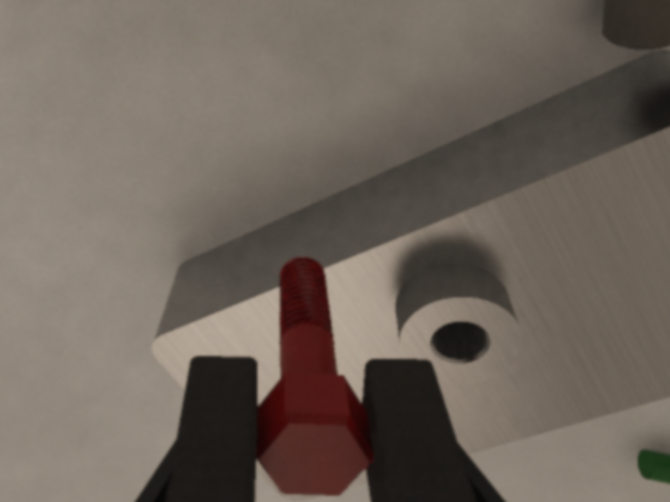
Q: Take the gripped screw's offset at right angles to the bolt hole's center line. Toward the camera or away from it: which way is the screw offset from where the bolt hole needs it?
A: Toward
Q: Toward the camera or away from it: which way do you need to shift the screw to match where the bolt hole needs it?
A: Away
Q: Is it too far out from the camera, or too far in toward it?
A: Too far in toward the camera, 20.3 mm.
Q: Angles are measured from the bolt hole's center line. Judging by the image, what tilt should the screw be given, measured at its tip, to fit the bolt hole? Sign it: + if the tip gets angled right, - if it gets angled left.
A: 6°
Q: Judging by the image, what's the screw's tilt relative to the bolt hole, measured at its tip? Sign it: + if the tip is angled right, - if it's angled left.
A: -6°
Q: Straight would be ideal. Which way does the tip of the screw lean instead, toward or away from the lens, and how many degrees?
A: Away from the lens, 5°
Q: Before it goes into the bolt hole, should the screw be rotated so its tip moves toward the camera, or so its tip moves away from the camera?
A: It should be rotated so its tip moves toward the camera.
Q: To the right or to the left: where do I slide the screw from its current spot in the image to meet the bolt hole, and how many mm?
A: To the right, 25.7 mm
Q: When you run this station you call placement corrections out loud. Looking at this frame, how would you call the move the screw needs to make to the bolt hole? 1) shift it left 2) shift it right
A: 2
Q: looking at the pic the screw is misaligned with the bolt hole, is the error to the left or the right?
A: to the left
